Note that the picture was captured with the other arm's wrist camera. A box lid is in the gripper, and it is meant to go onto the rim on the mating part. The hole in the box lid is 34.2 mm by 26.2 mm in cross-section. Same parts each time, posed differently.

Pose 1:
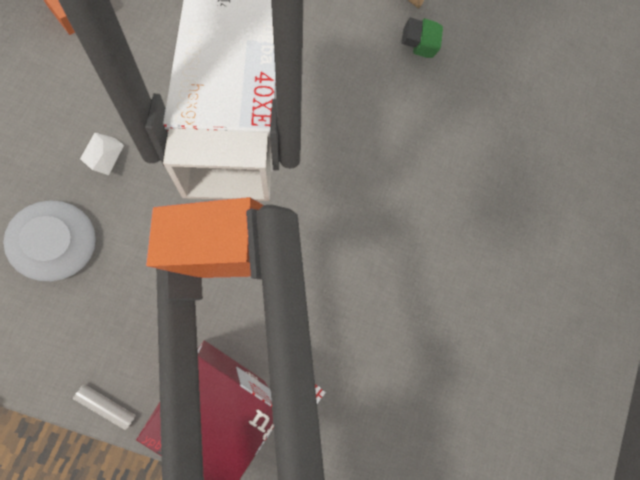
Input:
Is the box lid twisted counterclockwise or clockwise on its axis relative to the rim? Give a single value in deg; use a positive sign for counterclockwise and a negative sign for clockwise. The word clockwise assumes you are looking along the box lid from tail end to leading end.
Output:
25

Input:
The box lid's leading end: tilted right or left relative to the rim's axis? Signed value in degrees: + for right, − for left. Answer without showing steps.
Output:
-1
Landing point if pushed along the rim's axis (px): (228, 184)

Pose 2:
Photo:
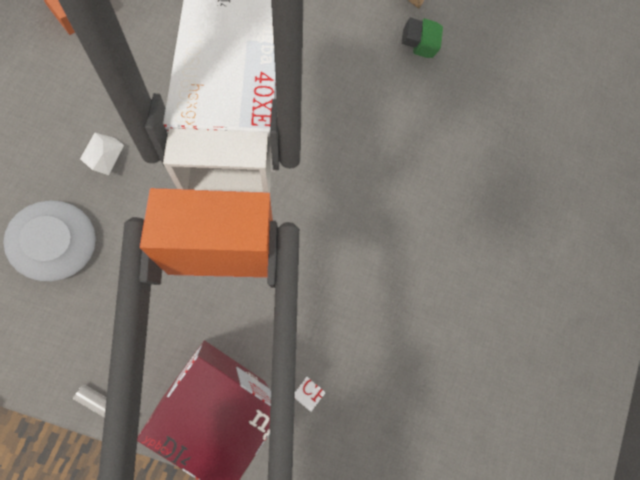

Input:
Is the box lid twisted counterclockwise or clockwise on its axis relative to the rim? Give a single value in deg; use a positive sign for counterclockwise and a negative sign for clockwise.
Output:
0

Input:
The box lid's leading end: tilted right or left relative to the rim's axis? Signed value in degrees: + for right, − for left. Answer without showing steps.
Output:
0
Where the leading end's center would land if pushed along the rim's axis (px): (220, 183)

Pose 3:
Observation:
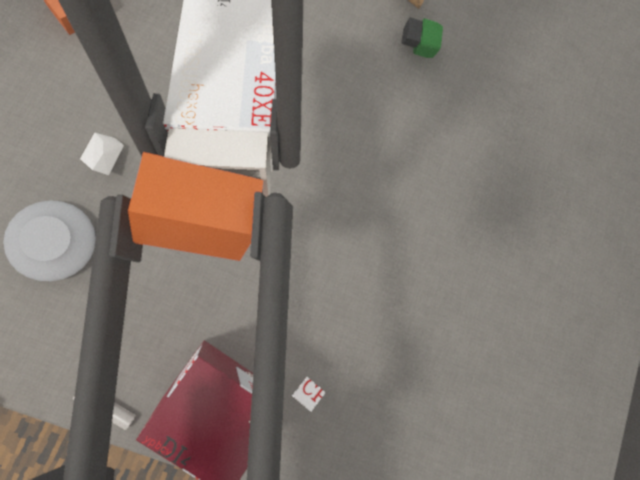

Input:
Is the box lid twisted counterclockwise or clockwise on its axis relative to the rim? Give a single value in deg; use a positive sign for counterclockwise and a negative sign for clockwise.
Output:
-17

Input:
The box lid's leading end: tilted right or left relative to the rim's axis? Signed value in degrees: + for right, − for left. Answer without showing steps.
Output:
3
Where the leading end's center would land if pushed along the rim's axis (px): (202, 179)

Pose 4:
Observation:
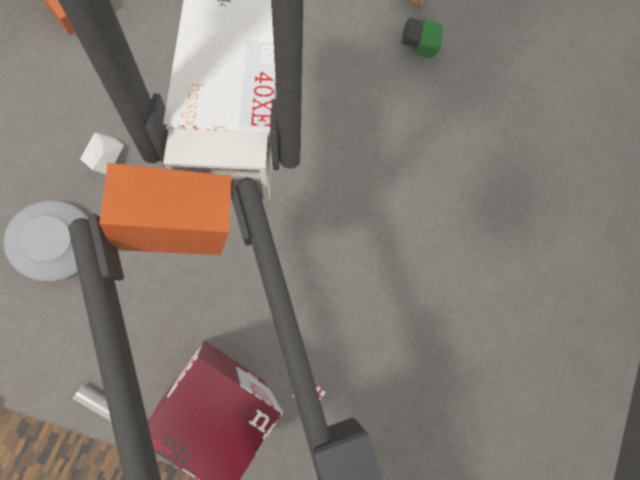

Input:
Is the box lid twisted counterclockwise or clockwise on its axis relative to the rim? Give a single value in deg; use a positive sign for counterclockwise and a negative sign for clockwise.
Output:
-14

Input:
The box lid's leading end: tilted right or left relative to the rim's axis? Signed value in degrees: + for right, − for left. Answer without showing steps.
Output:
-4
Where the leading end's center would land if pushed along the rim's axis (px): (173, 181)

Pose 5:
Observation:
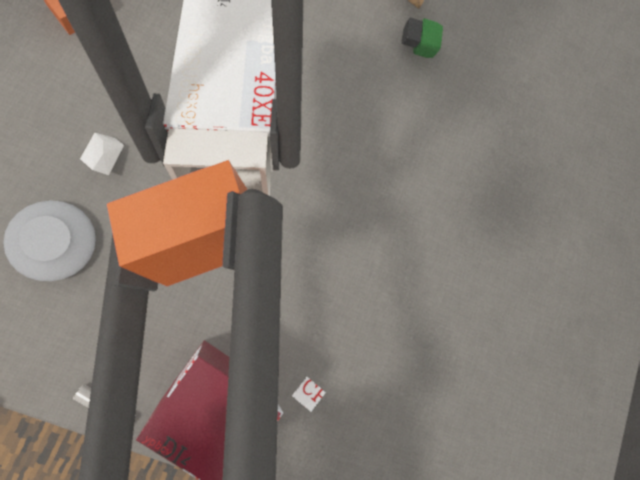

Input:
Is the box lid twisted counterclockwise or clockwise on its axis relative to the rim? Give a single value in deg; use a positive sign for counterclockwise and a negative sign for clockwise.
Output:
10

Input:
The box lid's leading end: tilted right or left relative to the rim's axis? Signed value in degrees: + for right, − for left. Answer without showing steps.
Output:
-19
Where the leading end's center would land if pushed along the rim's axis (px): (192, 167)

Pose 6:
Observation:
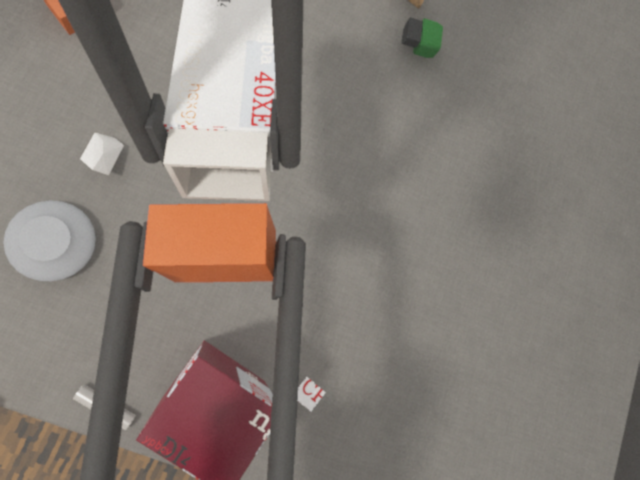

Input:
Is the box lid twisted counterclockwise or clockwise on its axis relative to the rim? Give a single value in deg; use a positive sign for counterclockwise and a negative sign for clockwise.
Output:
3

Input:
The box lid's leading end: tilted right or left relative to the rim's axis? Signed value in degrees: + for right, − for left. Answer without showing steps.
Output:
-3
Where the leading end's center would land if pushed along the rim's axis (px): (222, 187)

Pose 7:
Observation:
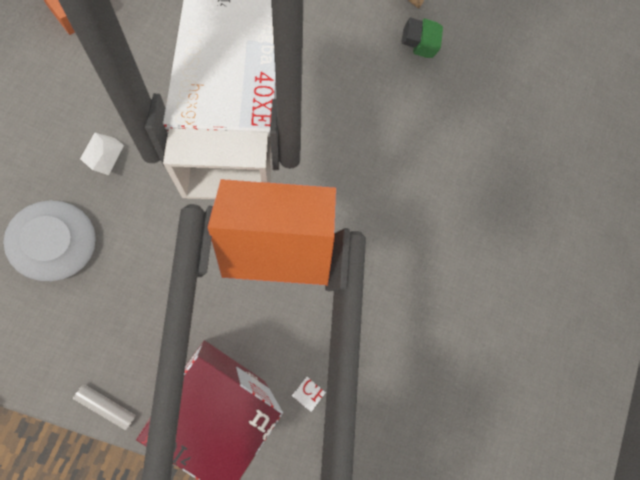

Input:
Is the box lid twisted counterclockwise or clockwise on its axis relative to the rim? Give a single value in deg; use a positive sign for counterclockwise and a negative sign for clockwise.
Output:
1

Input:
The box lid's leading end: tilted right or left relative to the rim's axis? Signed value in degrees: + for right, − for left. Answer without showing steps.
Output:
5
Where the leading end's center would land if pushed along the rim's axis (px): (280, 186)

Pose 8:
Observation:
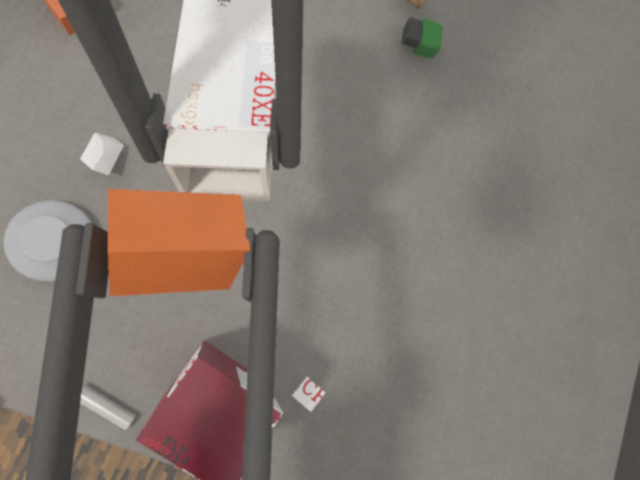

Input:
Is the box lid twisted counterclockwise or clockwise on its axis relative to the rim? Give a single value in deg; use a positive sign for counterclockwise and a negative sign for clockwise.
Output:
-20

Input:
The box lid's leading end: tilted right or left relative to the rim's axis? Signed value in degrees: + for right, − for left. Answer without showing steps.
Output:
-11
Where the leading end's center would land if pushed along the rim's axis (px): (180, 170)
